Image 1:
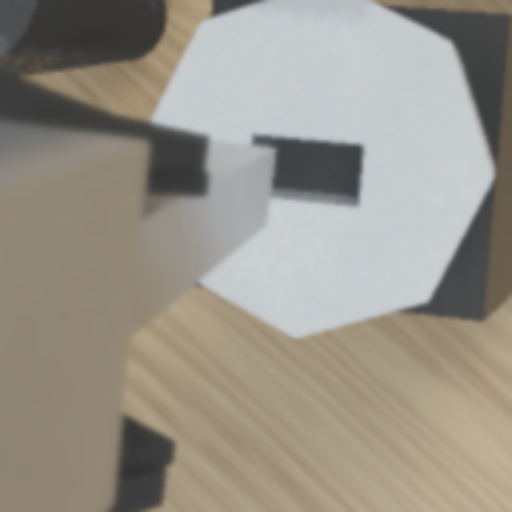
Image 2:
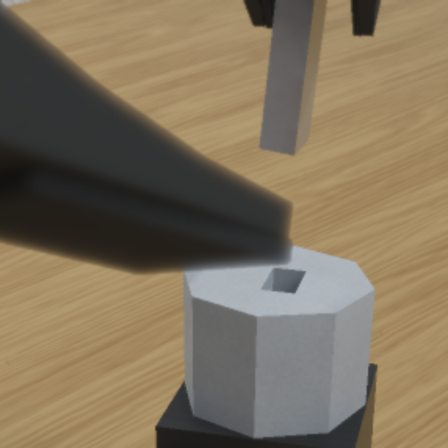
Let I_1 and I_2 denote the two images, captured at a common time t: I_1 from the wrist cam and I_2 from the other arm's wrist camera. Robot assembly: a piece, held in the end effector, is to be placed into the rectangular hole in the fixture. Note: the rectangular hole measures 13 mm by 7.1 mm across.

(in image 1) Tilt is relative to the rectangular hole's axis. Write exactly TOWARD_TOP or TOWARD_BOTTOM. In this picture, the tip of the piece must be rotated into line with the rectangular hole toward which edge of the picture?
TOWARD_BOTTOM
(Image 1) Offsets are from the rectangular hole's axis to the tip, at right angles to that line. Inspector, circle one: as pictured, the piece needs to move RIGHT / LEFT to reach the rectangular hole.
Right
